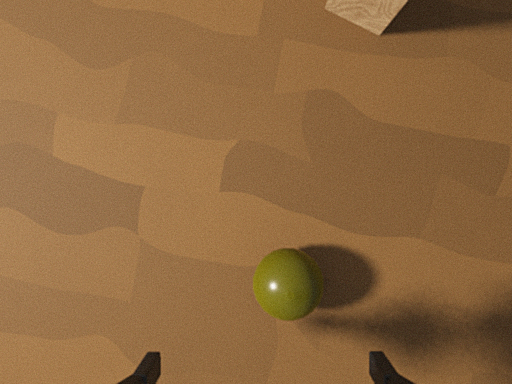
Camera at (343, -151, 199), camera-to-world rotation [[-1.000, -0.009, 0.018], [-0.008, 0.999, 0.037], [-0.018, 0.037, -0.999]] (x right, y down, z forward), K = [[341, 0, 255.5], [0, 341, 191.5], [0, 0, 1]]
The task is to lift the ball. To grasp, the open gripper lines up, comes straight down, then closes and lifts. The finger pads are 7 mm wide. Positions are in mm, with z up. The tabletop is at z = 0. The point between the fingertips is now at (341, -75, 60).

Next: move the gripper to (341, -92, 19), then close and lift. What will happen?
It's held firmly, and lifts cleanly.

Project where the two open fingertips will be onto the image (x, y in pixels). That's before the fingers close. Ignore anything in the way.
(184, 290) and (346, 289)
